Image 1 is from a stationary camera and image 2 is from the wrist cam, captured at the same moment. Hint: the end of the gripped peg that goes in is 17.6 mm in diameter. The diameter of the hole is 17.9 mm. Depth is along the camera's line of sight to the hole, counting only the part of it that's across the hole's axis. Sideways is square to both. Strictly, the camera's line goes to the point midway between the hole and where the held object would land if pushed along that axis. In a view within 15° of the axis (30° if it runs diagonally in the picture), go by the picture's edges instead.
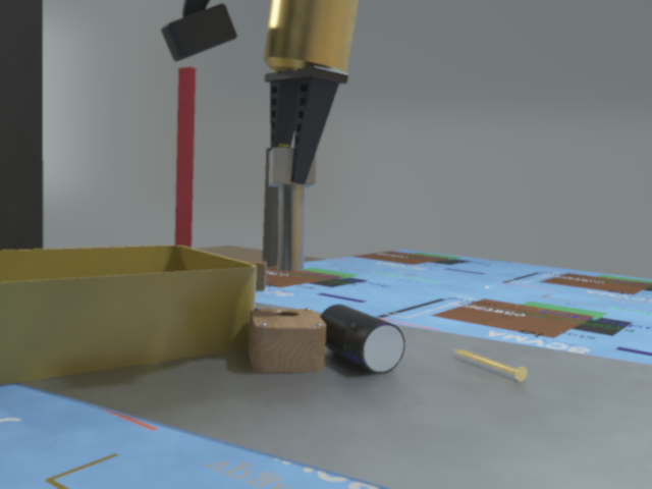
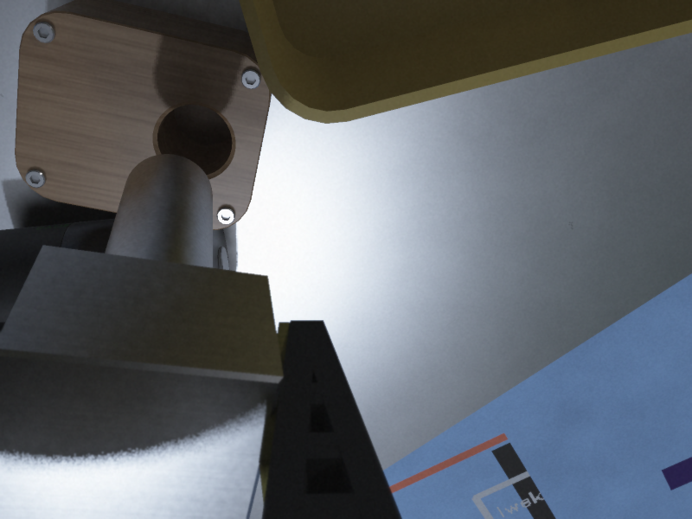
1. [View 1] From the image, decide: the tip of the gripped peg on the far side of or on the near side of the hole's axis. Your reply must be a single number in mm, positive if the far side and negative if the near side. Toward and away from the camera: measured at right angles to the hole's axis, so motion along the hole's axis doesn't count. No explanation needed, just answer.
-0.7
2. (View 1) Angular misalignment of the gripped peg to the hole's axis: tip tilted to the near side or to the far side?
near side
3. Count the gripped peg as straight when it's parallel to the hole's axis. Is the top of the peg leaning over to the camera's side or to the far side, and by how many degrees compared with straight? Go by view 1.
To the far side, 5.9 degrees.
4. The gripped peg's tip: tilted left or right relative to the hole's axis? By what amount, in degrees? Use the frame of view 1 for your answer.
1.7 deg right
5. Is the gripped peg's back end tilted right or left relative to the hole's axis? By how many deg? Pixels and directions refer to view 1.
1.7 deg left
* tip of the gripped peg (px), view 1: [290, 270]
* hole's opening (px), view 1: [285, 313]
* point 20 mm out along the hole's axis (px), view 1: [286, 284]
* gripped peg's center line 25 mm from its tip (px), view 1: [291, 233]
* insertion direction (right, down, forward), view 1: [-0.05, 0.99, 0.11]
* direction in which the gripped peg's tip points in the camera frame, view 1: [-0.01, 1.00, 0.01]
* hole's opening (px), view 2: [194, 142]
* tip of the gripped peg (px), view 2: [169, 195]
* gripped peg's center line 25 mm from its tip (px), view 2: [161, 247]
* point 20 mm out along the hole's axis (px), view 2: [182, 169]
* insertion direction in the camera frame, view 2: [-0.06, -0.44, 0.89]
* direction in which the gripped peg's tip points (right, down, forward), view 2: [-0.16, -0.45, 0.88]
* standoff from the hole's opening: 29.8 mm
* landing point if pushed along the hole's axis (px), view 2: [188, 150]
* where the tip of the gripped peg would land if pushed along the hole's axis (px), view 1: [289, 313]
